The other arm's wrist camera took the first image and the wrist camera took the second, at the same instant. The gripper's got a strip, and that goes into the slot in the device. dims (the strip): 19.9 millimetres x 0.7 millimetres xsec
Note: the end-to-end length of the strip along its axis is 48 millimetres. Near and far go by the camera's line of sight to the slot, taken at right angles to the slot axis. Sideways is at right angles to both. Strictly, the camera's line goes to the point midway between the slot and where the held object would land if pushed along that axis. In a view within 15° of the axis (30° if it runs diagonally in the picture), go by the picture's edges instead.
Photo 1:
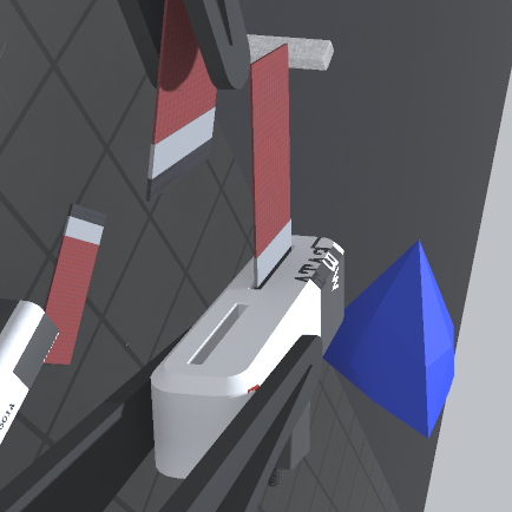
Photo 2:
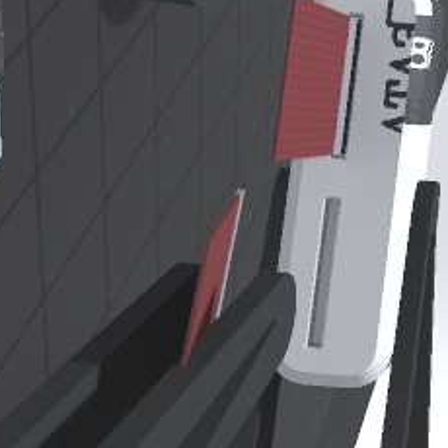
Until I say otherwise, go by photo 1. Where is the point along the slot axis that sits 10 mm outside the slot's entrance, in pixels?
(218, 278)
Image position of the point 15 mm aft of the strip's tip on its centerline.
(188, 96)
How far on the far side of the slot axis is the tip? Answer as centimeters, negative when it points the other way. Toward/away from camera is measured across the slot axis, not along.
0.59
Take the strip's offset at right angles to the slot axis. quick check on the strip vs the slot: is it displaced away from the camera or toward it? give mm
away from the camera, 5.9 mm
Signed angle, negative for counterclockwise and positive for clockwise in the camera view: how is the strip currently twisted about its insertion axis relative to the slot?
4.2°
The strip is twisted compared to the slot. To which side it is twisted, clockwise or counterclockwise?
Clockwise
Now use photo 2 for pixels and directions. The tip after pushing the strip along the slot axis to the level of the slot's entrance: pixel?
(274, 246)
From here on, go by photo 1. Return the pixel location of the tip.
(179, 177)
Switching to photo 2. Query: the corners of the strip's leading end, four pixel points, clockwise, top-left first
(241, 185), (246, 186), (215, 340), (210, 339)
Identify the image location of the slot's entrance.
(323, 272)
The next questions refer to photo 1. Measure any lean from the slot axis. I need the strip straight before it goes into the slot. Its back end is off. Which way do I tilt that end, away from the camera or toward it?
Away from the camera.
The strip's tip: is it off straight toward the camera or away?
Away, by 7.1°.
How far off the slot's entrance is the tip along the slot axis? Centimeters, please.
2.67 cm
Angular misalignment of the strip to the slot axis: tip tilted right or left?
Left
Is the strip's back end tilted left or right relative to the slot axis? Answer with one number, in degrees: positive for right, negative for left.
7.2
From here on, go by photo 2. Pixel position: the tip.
(228, 262)
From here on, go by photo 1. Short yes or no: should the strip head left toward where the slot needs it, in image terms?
No
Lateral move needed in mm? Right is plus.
5.6 mm
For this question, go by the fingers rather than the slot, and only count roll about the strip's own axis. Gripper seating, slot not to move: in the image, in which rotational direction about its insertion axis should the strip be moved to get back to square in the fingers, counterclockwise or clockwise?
Counterclockwise
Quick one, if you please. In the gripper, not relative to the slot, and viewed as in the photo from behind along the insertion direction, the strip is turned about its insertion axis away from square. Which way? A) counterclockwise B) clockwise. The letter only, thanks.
B
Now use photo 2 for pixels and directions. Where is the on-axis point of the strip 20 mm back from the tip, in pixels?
(213, 291)
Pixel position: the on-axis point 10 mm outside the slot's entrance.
(309, 279)
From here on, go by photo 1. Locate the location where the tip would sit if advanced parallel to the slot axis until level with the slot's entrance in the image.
(186, 319)
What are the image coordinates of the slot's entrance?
(220, 331)
